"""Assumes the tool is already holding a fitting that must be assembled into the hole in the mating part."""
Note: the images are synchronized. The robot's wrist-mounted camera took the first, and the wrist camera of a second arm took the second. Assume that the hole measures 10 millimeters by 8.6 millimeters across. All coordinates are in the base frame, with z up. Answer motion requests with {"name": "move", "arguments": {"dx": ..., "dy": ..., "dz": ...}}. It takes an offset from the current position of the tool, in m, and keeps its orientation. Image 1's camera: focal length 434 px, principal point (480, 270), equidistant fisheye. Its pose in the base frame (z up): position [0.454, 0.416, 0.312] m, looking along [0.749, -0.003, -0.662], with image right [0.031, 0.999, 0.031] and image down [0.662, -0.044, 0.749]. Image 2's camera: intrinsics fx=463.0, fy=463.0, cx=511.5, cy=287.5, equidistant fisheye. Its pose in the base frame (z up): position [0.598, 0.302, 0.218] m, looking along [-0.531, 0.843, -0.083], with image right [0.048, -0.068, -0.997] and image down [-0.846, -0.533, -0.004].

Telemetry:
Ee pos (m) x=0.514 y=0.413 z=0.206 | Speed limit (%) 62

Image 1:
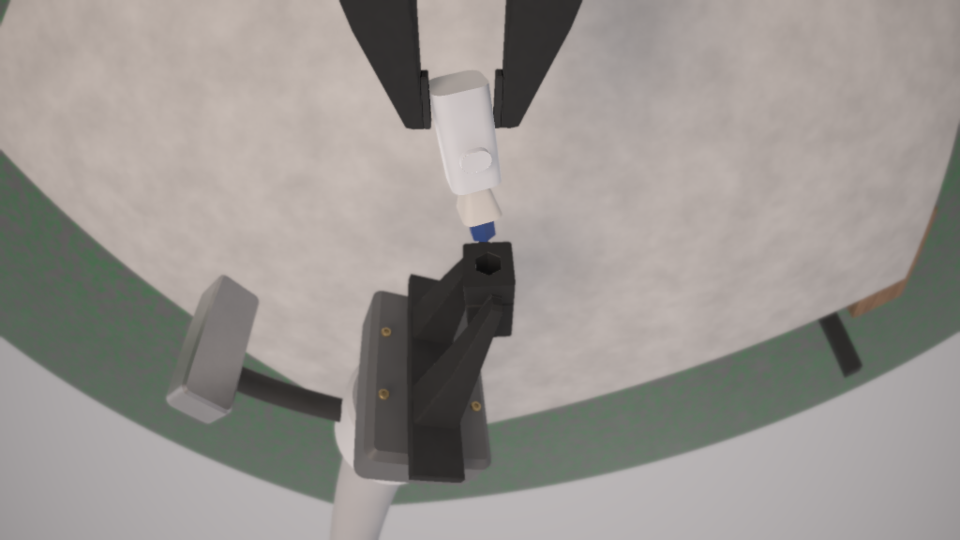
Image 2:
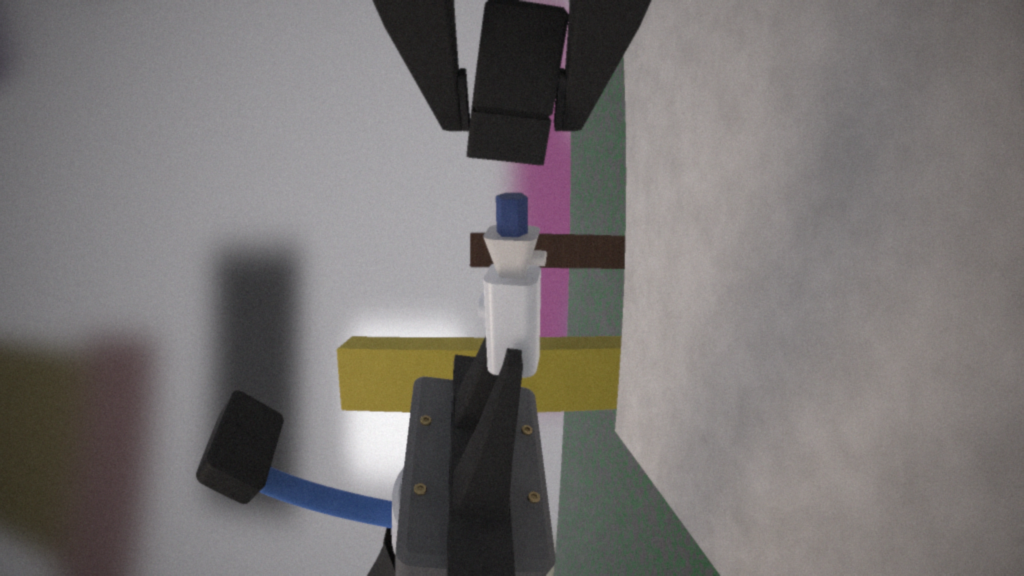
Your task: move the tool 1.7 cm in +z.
{"name": "move", "arguments": {"dx": 0.000, "dy": 0.000, "dz": 0.017}}
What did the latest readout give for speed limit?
62%
